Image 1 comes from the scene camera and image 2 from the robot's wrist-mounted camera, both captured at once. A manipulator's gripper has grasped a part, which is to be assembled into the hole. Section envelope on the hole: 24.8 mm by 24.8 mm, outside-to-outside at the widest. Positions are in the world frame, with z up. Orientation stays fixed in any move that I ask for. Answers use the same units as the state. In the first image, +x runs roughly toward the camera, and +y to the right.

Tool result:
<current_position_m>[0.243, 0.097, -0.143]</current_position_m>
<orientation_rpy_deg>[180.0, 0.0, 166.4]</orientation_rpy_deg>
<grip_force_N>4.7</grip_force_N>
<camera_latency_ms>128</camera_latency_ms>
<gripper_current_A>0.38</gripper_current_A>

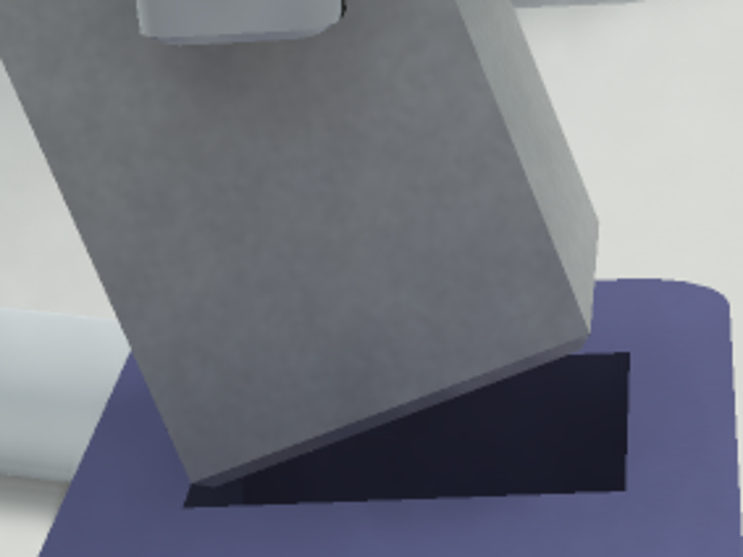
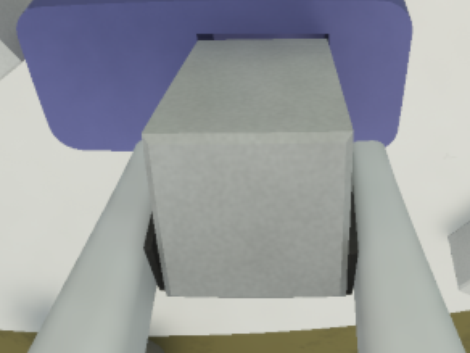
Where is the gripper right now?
[0.243, 0.097, -0.143]
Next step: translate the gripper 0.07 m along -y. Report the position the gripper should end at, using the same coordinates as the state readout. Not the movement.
[0.243, 0.027, -0.143]
